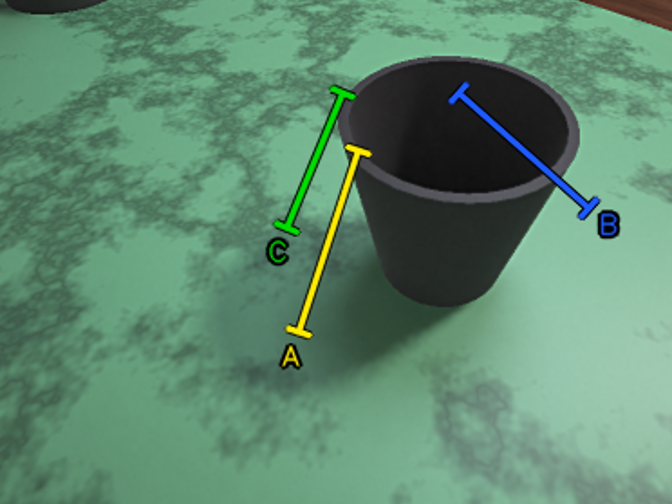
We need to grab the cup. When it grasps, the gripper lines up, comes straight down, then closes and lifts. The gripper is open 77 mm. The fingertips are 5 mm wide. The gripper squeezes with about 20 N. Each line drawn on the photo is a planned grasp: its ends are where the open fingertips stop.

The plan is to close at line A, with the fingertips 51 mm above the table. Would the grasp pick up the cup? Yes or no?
No
